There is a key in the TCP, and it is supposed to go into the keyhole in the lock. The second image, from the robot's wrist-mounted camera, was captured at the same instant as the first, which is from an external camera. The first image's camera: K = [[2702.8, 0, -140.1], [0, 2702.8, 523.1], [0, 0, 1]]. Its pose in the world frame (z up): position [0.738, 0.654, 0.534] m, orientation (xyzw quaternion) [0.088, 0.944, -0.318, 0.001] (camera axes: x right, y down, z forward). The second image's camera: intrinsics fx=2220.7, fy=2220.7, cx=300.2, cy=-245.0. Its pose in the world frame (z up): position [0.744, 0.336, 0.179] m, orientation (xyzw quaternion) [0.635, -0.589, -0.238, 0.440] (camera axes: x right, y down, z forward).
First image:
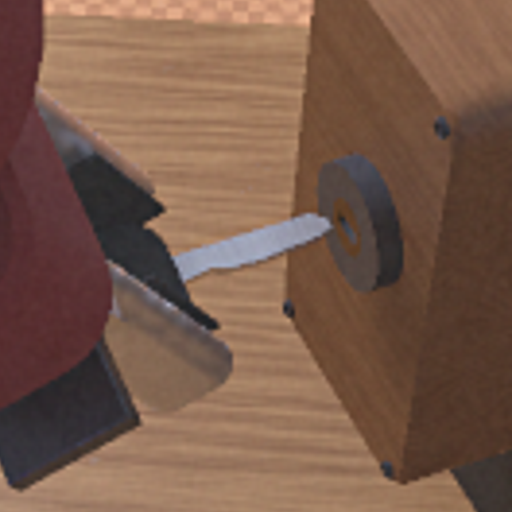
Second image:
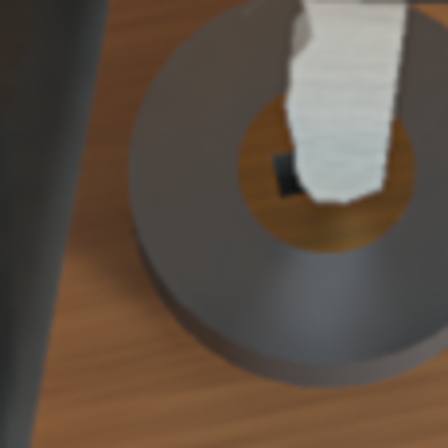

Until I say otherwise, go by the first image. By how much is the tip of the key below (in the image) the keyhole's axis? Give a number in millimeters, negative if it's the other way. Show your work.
Tip at [328, 225], keyhole at [346, 227]
Gap along the axis ≈ 4.6 mm
Pushed straight in, it lands at [349, 219]
Its miss has a component of 7.2 px up in the image
Scale that way ≈ 4.94 px/mm
Offset = 7.2 / 4.94 = 1.5 mm
Final answer: -1.5
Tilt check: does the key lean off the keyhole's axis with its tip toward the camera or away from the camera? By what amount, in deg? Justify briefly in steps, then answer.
If it were straight, the key would be seen about 70° from end-on
It's seen about 69° from end-on
Its rear end leans 70 - 69 = 1° toward the camera, so its tip points away from the camera
Final answer: away, 1 deg
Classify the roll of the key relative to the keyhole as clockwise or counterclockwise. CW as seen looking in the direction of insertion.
clockwise
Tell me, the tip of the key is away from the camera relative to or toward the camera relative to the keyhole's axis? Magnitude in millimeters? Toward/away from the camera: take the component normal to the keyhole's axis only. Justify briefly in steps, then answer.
The first image: tip at [328, 225], keyhole at [346, 227]
The second image: tip at [331, 183], keyhole at [326, 166]
Let g be the gap along the axis, d the offset away from the first image's camera, and s the offset downward in the first image
s ≈ -1.5 mm
In the first image it looks 3.4 mm out along the axis: 0.94 g + 0.35 d = 3.4
In the second image it looks -1.1 mm out along the axis: 0.35 g + 0.87 d + 0.34 s = -1.1
Solving: g = 4.6 mm, d = -2.5 mm
Final answer: toward, 2.5 mm
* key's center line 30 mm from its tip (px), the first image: [192, 268]
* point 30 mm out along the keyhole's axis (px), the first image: [211, 269]
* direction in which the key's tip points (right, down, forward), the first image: [0.94, -0.31, 0.16]
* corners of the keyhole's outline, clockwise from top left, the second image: [270, 155], [371, 135], [382, 177], [280, 198]
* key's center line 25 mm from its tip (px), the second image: [343, 33]
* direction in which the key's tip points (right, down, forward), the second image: [-0.02, 0.51, 0.86]
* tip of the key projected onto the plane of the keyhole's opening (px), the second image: [329, 206]
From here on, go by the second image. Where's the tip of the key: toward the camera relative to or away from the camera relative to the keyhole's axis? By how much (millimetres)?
toward, 2.9 mm
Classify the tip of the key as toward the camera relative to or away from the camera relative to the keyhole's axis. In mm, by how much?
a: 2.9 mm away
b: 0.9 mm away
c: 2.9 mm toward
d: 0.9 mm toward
c
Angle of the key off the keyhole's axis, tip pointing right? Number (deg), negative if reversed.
0
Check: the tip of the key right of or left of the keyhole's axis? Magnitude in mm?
right, 0.4 mm
